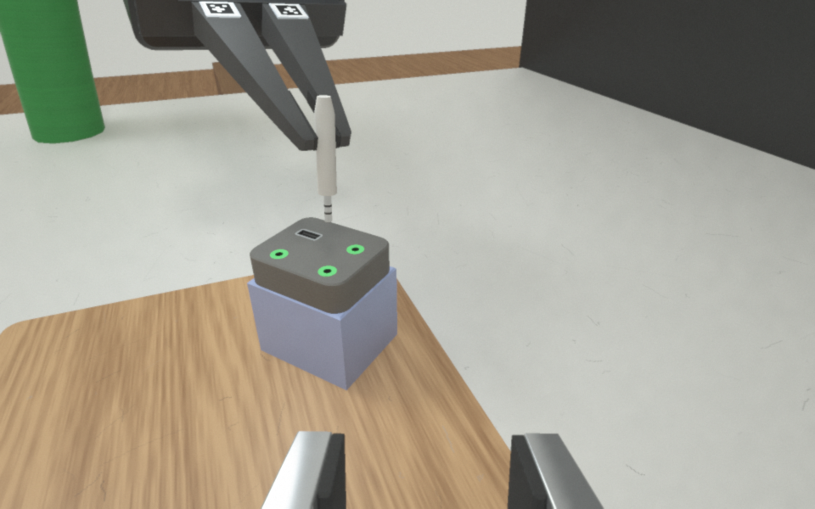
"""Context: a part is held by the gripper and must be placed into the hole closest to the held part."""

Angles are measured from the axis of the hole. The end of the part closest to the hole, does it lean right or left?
It leans left.

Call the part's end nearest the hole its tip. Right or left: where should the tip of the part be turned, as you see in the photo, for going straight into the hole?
right

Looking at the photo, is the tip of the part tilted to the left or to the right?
To the left.

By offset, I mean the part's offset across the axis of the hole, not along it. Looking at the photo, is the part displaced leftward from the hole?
No

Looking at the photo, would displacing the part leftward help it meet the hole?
Yes

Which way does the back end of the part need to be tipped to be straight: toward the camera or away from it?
The back end needs to be tipped toward the camera.

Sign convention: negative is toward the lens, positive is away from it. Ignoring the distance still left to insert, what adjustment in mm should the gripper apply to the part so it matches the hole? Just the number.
-3.6
